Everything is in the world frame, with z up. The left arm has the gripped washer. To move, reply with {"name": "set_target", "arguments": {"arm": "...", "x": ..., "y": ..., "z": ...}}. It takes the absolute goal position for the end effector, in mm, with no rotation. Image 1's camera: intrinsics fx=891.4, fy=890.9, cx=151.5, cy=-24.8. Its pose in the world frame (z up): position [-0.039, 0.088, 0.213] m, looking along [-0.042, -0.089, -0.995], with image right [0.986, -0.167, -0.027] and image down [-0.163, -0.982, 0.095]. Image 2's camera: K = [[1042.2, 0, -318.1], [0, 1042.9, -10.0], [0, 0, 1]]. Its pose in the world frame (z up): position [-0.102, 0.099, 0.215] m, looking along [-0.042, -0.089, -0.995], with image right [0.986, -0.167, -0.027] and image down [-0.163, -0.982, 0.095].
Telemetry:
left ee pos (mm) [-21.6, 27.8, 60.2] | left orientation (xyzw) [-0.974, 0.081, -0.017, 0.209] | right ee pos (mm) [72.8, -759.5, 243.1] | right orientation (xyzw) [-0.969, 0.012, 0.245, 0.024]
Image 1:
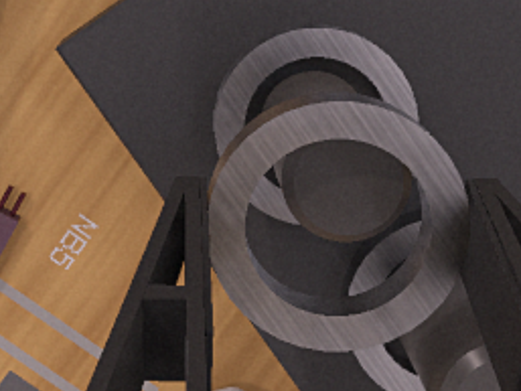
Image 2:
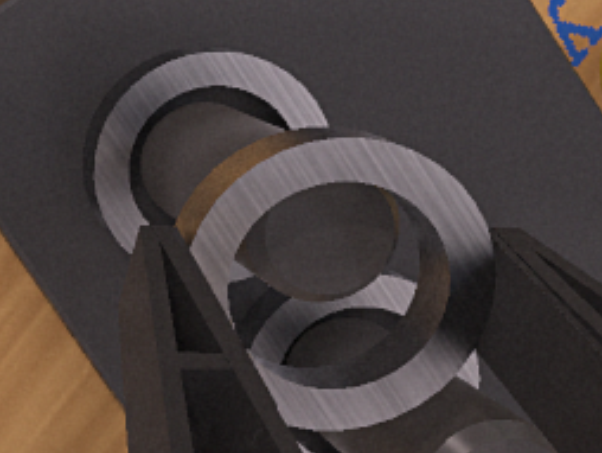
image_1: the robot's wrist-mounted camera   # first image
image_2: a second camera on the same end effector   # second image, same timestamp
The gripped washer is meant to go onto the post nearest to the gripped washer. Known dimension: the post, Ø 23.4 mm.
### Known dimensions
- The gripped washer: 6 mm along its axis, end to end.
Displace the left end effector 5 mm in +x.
{"name": "set_target", "arguments": {"arm": "left", "x": -16.6, "y": 27.8, "z": 60.2}}
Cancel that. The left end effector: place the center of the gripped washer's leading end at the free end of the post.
{"name": "set_target", "arguments": {"arm": "left", "x": -17.6, "y": 32.2, "z": 58.4}}
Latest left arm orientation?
[-0.974, 0.081, -0.017, 0.209]
